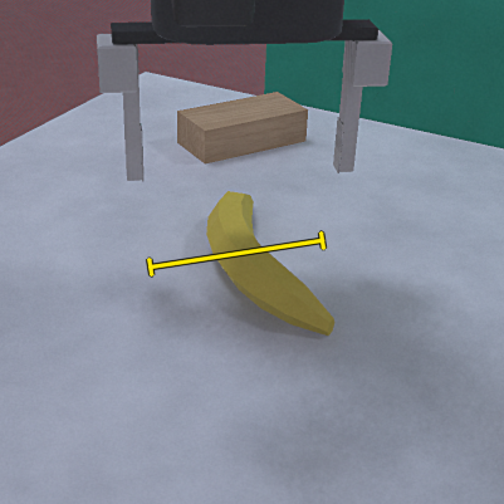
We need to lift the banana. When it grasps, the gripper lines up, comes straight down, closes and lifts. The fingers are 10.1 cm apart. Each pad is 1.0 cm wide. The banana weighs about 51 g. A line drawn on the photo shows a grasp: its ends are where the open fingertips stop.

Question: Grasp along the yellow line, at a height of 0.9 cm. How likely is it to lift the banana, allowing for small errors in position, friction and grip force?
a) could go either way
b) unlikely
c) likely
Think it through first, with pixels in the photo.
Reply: Open fingertips: (150, 267) and (322, 240)
Way in: clear.
The fingers overlap it by 1.4 cm from their tips.
Width at the pads: 2.7 cm
Once gripped, the pads press on it head-on.
Weight: about 51 g
Center of mass: (248, 250), 0.7 cm horizontally from the middle of where it's gripped
The pads can hold that.
Answer: c
